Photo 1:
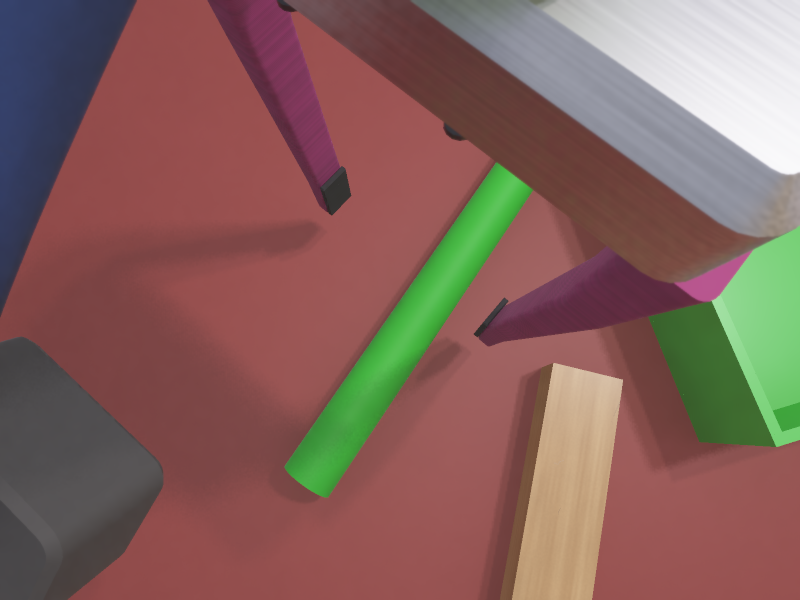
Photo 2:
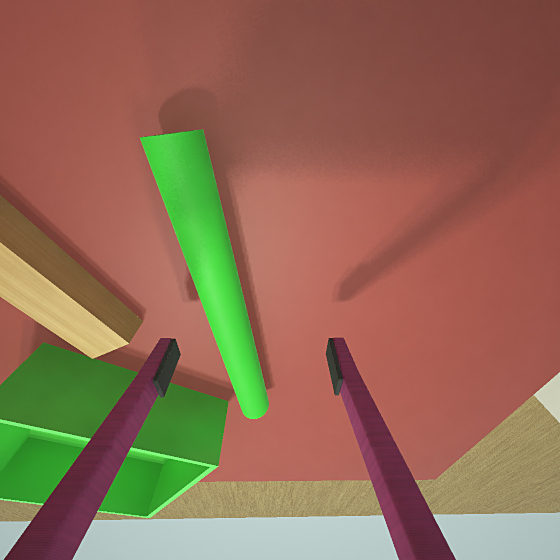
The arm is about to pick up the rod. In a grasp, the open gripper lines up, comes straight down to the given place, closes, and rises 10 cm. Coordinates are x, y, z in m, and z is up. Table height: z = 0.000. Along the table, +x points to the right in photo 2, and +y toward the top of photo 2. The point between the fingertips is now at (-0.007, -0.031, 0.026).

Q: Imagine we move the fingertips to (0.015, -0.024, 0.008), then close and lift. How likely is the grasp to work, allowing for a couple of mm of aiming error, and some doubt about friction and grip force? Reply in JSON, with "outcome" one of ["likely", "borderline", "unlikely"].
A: {"outcome": "unlikely"}
